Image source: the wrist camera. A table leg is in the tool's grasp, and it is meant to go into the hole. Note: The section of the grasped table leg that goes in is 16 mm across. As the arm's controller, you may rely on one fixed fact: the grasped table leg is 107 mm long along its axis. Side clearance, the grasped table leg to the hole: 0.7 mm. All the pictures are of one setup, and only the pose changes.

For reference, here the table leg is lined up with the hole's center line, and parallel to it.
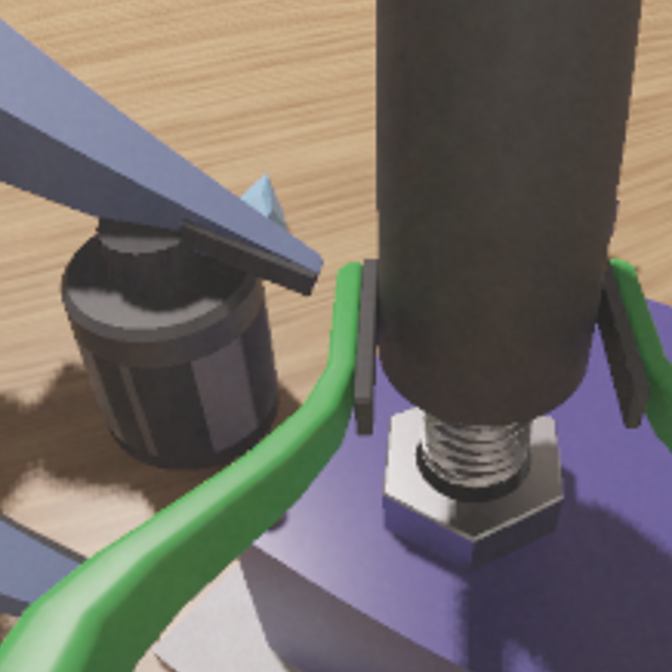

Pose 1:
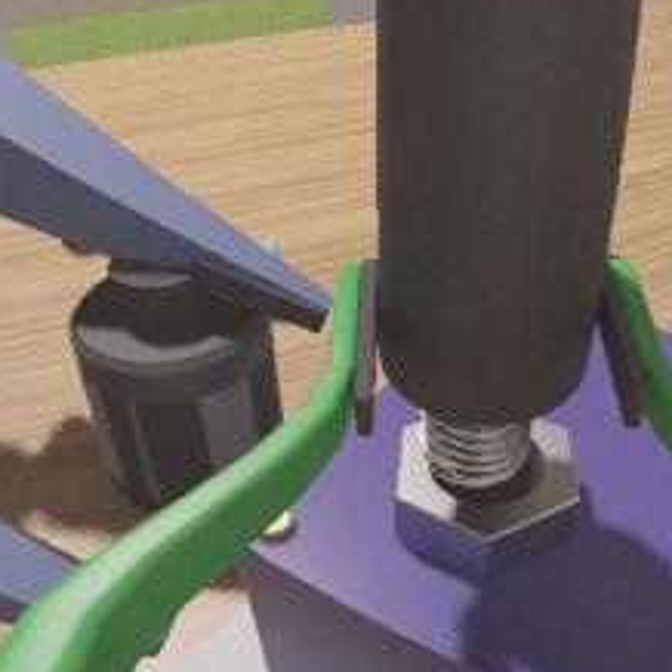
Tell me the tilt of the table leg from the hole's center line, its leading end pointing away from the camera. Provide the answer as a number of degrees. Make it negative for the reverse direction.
8
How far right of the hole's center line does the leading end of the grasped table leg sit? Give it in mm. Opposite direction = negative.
-2.0
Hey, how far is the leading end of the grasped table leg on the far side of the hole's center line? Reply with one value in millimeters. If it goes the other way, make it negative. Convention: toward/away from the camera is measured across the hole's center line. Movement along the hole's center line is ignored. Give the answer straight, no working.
1.6
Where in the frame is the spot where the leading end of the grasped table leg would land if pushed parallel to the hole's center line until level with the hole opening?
(474, 454)

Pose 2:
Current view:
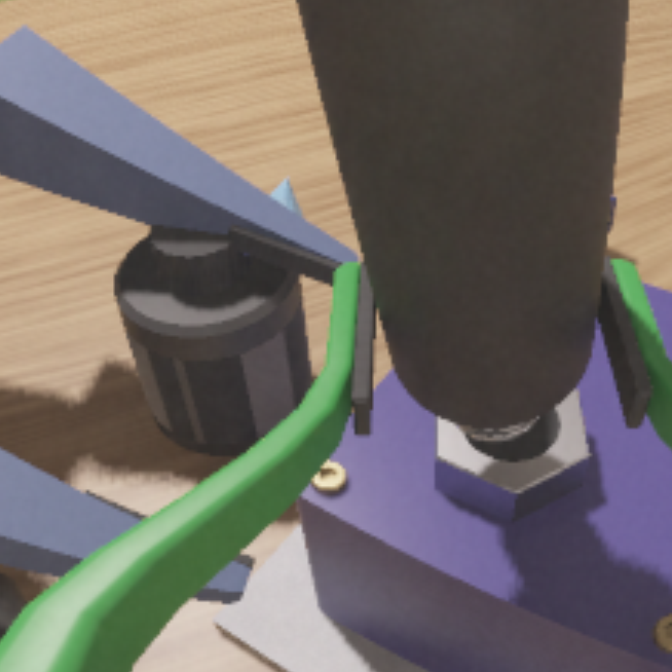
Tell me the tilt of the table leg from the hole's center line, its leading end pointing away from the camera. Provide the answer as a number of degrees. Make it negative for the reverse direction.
18
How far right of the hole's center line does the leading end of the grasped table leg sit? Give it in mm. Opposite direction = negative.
-3.1
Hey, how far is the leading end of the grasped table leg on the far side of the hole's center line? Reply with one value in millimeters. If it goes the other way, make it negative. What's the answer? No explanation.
-6.6
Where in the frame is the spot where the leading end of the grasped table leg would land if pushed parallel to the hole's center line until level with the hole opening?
(489, 450)
